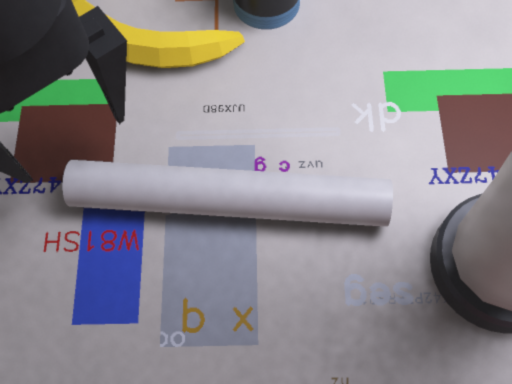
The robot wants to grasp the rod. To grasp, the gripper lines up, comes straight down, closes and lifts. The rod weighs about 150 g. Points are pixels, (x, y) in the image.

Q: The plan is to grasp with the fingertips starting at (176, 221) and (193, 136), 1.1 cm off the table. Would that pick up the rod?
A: Yes.
